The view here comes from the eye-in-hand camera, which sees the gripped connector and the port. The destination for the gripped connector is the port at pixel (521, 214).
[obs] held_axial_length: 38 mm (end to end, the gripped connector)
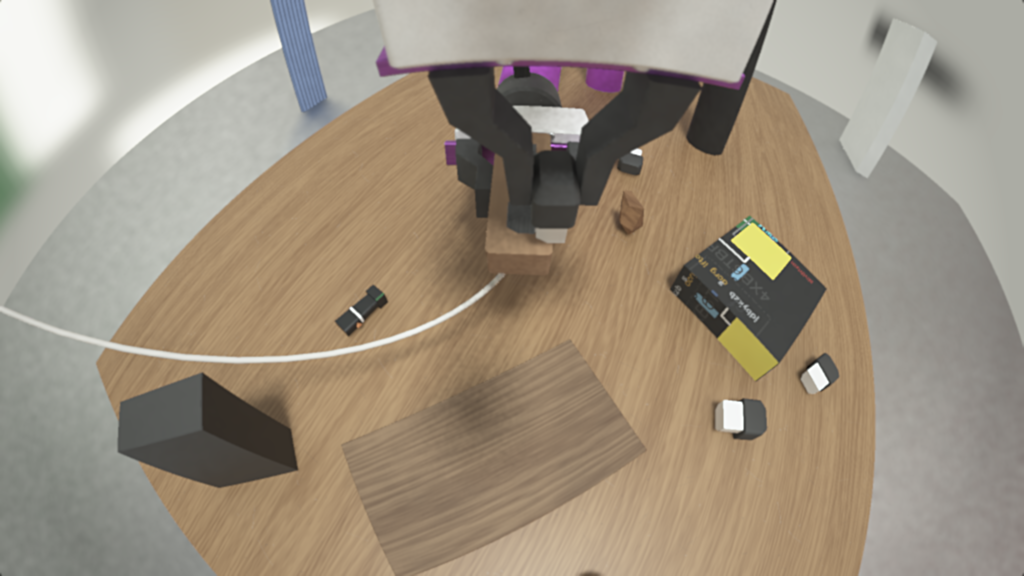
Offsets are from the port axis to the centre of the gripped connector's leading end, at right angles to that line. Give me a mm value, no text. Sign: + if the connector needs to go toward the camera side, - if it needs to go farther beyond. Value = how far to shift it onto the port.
-4.4
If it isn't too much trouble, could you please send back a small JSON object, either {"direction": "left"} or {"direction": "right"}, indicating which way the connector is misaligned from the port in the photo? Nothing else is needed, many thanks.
{"direction": "right"}
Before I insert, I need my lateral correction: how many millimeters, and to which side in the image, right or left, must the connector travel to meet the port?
13.1 mm, left
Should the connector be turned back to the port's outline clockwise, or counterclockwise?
clockwise
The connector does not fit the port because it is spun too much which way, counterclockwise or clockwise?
counterclockwise
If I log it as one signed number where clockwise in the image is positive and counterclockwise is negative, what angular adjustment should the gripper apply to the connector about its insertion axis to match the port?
3°
